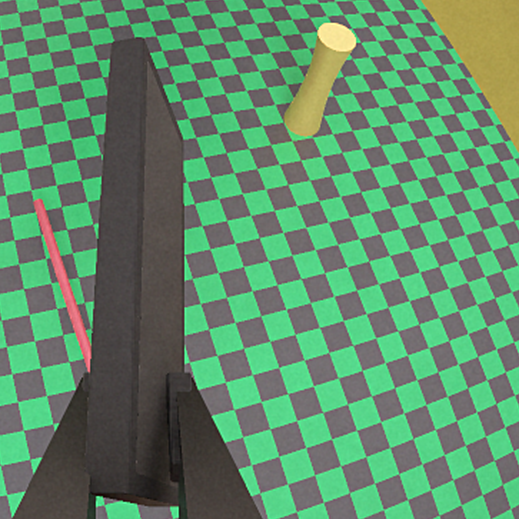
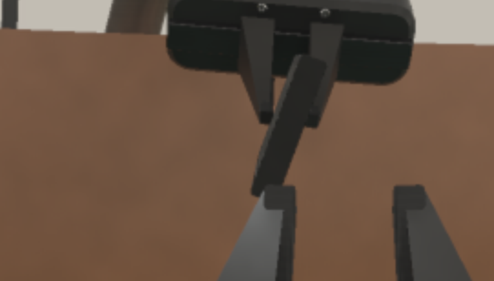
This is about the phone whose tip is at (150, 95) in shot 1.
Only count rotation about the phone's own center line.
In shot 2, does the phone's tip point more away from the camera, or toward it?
toward
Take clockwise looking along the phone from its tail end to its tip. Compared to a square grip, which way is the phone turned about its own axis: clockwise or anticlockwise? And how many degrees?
anticlockwise, 16°
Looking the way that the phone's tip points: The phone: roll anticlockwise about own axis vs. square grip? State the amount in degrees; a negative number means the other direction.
16
